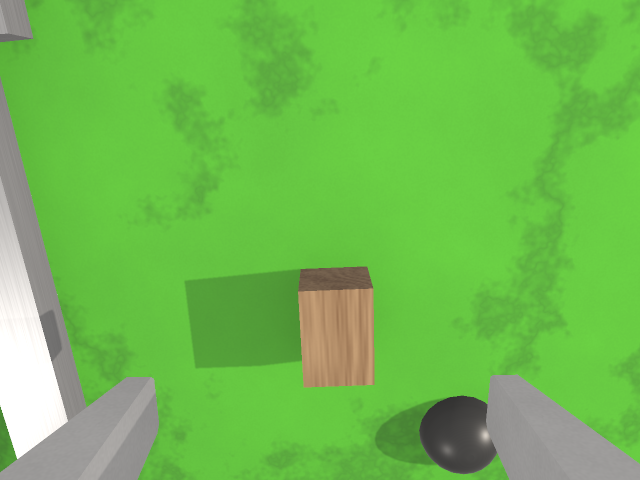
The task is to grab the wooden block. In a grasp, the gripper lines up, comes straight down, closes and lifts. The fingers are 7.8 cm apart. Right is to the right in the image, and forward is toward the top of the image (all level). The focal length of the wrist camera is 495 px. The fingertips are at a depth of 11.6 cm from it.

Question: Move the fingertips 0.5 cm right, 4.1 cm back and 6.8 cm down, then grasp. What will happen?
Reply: The fingers miss it, and close on air.

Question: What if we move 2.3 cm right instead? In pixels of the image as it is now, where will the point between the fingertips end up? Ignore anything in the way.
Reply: (419, 400)
